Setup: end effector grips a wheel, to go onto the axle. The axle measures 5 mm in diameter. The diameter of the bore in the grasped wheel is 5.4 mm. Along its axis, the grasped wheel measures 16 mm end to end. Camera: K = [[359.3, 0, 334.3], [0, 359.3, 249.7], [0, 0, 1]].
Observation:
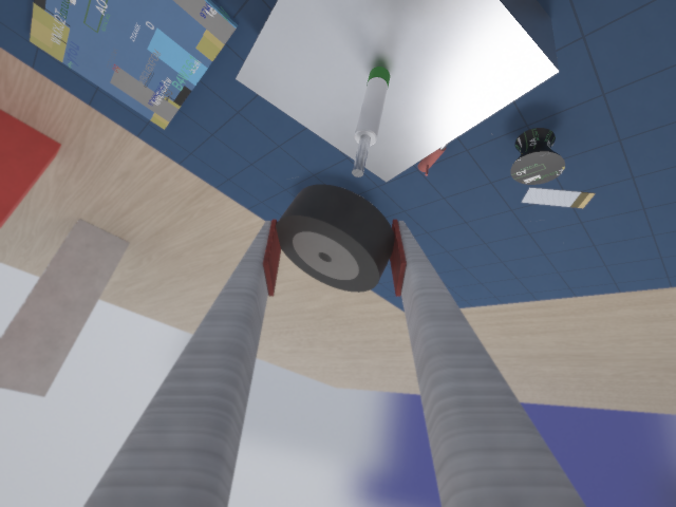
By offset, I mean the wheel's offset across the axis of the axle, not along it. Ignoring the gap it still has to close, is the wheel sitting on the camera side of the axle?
Yes

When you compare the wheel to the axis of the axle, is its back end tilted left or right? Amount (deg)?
left, 15°

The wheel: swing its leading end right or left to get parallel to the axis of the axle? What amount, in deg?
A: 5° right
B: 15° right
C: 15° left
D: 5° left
C

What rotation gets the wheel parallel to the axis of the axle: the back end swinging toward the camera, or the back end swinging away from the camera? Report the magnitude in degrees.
away, 3°

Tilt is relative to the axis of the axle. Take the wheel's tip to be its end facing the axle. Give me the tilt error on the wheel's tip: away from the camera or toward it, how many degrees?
Away from the camera, 3°

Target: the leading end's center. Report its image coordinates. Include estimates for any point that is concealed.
[344, 225]

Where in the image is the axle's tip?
[357, 173]

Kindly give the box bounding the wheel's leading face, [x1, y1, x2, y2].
[296, 182, 395, 260]

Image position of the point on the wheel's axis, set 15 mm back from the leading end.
[326, 255]

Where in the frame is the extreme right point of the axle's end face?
[363, 174]

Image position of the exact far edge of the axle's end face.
[356, 177]

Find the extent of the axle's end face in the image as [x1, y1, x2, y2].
[351, 169, 363, 177]

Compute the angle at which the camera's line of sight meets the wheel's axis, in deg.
56°

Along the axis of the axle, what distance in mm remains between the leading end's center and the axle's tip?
30.1 mm

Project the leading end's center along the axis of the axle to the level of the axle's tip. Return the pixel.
[357, 165]

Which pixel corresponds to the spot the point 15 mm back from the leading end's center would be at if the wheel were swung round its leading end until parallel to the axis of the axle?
[336, 259]
